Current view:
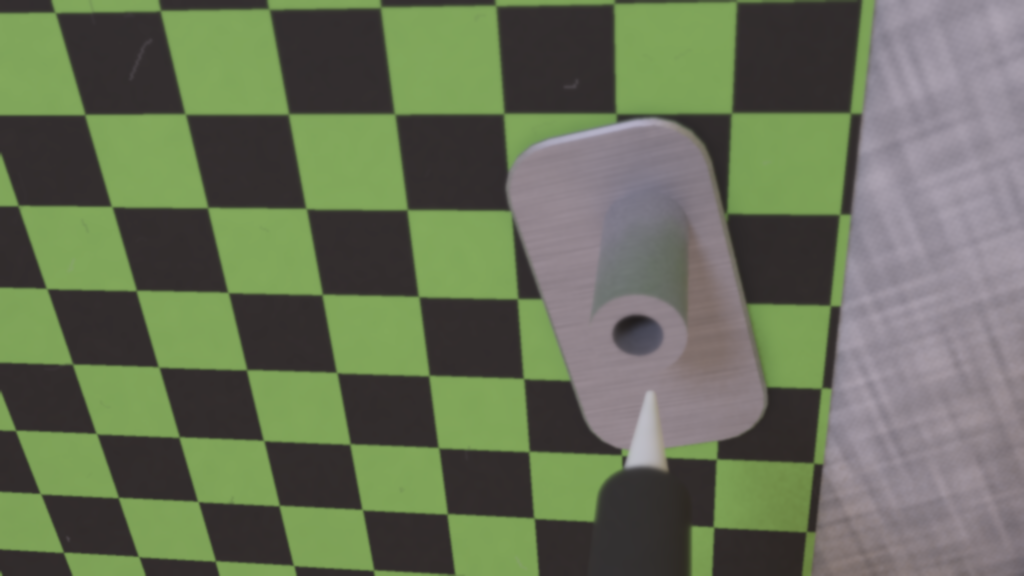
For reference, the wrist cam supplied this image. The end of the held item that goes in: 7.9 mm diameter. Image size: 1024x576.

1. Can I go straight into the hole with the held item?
No. Swing the held item's rear end 8 deg farther from the camera, pivoting on its tip. Move the held item 2.8 mm left and 1.2 mm farther from the camera. Then push it straight in.
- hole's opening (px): (637, 335)
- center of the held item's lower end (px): (650, 395)
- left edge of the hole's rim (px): (612, 333)
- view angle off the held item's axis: 31 deg
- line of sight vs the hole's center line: 36 deg
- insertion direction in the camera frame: [0.13, -0.55, 0.82]
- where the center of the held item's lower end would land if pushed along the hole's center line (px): (654, 330)
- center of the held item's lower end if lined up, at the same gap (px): (633, 399)
